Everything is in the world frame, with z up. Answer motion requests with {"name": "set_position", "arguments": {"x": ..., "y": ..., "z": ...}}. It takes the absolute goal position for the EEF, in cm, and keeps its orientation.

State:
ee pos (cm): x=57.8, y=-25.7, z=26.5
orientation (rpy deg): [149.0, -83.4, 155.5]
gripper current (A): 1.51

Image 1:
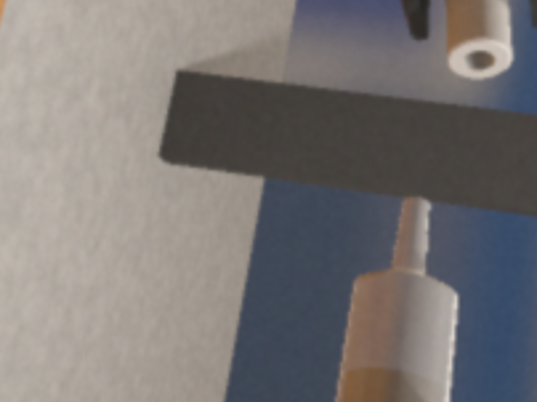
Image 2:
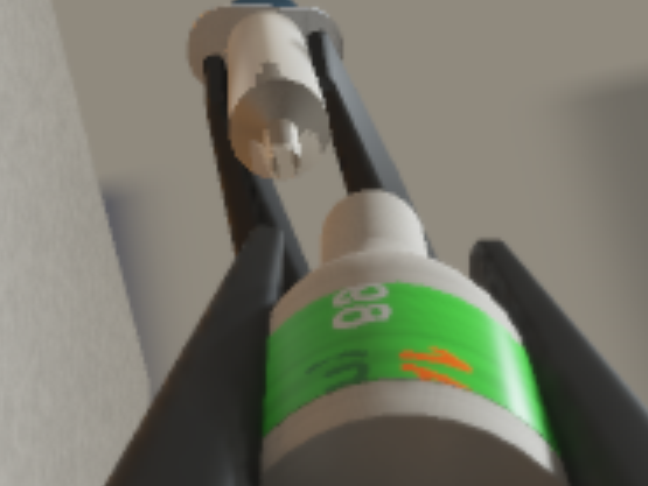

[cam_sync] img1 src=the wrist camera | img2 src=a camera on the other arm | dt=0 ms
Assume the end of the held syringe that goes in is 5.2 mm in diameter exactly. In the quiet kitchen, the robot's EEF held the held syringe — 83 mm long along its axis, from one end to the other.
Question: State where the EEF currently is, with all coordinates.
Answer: x=57.8, y=-25.7, z=26.5

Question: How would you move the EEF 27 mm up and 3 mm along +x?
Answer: {"name": "set_position", "arguments": {"x": 58.1, "y": -25.7, "z": 29.2}}

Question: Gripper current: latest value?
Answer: 1.51 A
